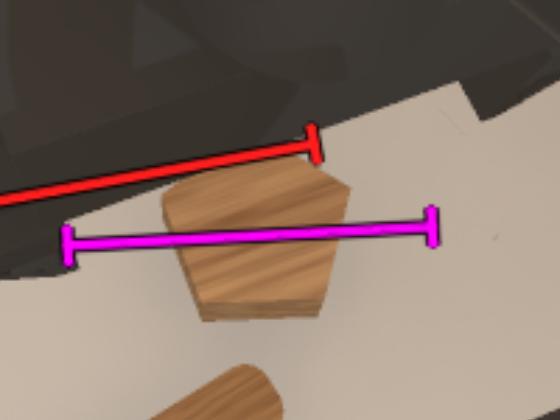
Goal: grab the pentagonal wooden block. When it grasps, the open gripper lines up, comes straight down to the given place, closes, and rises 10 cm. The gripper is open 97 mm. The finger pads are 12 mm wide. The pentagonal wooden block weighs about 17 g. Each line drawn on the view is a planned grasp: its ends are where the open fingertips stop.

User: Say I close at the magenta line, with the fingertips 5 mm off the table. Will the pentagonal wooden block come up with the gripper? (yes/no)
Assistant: yes
